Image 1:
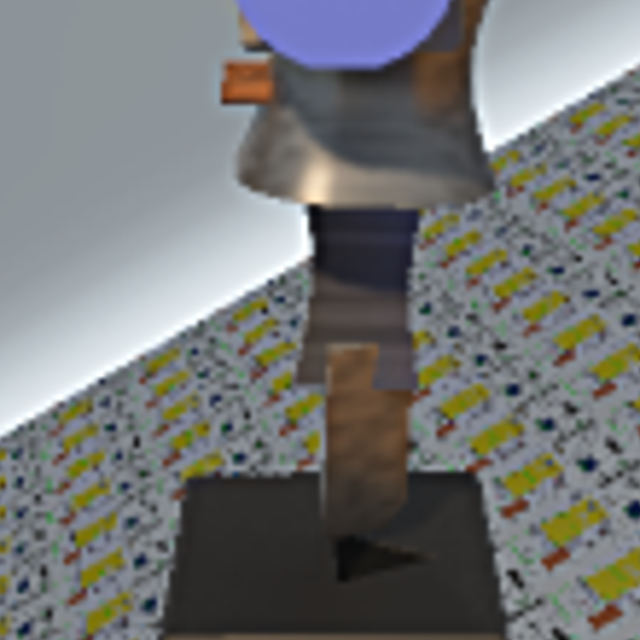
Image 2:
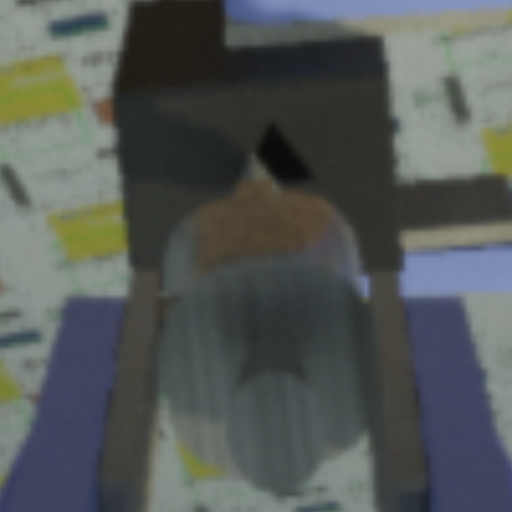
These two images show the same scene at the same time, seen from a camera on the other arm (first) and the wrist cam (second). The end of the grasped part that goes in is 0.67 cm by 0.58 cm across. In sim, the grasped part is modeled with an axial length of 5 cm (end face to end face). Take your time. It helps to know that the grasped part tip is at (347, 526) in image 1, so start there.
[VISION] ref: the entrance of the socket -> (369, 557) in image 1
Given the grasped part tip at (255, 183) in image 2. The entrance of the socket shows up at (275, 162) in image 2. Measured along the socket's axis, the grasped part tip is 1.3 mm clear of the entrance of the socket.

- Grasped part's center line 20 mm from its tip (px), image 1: (361, 242)
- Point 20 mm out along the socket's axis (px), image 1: (368, 267)
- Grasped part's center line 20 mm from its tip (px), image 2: (262, 265)
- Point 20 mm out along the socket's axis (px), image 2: (277, 253)
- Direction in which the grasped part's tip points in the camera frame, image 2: [-0.06, -0.15, 0.99]
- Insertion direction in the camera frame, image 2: [-0.03, -0.20, 0.98]
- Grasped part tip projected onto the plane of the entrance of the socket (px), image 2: (255, 177)
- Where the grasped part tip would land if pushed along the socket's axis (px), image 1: (347, 544)
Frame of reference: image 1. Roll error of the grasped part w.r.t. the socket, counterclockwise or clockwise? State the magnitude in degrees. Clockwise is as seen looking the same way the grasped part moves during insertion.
2° counterclockwise
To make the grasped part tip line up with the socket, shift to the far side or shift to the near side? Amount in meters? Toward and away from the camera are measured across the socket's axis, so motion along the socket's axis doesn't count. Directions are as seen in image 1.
0.002 m to the near side
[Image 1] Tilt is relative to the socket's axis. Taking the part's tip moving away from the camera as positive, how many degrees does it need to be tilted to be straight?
-2°
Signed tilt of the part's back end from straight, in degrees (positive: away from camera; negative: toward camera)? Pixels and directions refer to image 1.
-2°
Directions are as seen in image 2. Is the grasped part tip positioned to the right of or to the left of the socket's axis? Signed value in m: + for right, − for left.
-0.002
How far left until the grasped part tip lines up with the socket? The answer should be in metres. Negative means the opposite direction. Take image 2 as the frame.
-0.002
